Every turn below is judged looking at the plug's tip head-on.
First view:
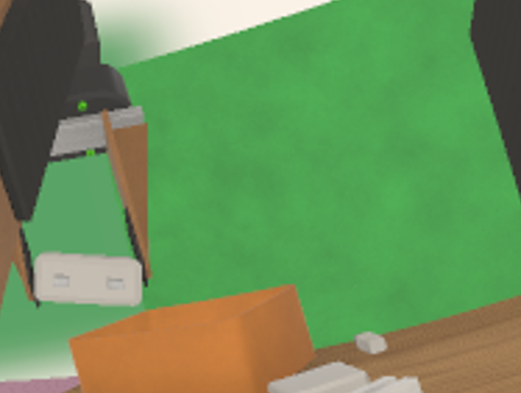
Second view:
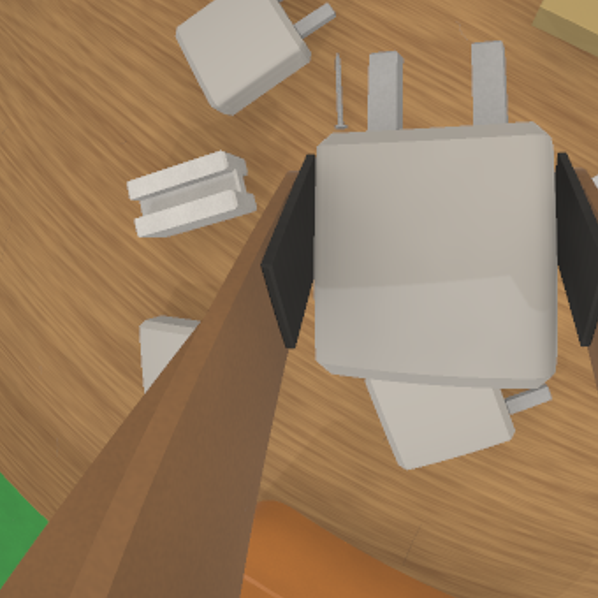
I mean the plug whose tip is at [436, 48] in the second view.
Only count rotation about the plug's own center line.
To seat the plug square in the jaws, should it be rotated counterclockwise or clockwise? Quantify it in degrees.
Counterclockwise, 14.7°
